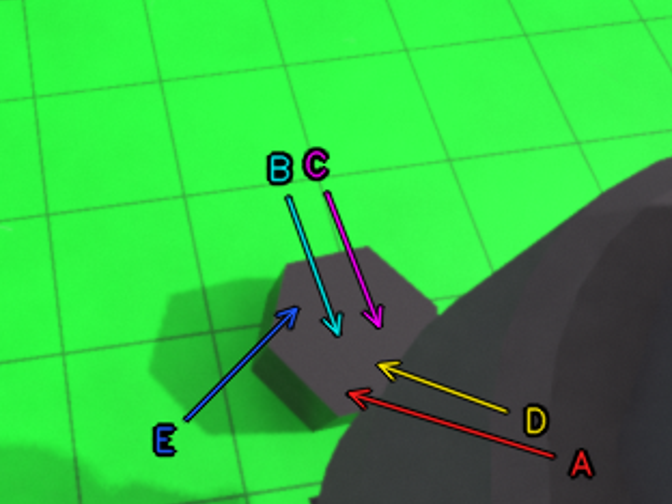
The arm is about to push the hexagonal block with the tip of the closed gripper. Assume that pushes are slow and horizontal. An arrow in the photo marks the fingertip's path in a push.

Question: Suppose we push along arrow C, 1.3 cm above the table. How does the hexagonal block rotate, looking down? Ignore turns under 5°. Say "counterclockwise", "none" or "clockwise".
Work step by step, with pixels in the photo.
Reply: The push goes from (327, 193) to (378, 325).
In the photo, it goes mostly down.
The center of mass is at (339, 340).
The push's line passes right of the center of mass.
Pushing down, right of the center of mass, turns it clockwise.
Answer: clockwise
